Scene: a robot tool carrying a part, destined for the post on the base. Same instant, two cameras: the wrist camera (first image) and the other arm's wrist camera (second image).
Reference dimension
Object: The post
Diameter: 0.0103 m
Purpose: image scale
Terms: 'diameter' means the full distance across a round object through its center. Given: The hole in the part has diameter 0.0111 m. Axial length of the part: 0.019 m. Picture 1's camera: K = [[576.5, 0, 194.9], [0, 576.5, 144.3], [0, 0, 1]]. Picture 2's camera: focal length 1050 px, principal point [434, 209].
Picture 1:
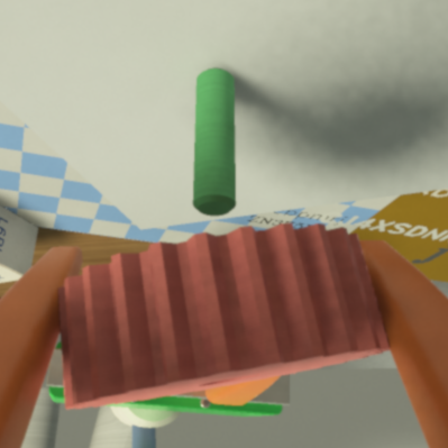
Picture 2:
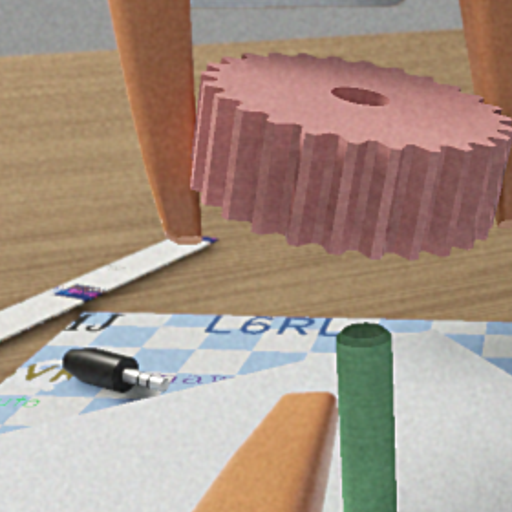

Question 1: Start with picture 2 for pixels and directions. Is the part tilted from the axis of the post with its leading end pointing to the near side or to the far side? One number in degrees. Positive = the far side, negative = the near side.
6

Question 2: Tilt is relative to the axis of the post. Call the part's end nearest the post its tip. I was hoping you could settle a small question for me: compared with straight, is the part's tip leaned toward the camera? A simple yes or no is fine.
No

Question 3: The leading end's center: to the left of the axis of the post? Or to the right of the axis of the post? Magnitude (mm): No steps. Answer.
2.7 mm left

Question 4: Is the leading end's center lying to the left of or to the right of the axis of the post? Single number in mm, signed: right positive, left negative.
-2.7

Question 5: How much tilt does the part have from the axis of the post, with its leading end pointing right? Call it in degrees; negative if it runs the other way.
-11

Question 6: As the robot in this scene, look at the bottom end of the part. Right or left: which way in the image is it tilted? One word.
left

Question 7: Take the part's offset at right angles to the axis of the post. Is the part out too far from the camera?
Yes

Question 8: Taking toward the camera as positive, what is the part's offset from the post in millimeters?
-15.8 mm
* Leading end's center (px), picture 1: [210, 273]
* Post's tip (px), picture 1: [214, 209]
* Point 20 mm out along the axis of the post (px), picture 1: [213, 292]
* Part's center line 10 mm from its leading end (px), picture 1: [219, 326]
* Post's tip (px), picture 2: [363, 330]
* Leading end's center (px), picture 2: [343, 194]
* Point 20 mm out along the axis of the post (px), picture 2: [359, 224]
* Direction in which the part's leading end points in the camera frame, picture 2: [-0.19, 0.92, 0.34]
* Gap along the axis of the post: 21.4 mm
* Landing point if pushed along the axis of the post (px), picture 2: [348, 300]
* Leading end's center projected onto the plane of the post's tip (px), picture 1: [211, 176]

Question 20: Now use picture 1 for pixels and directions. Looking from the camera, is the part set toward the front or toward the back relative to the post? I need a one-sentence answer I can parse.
It is set toward the front.

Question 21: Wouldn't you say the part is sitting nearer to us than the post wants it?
Yes
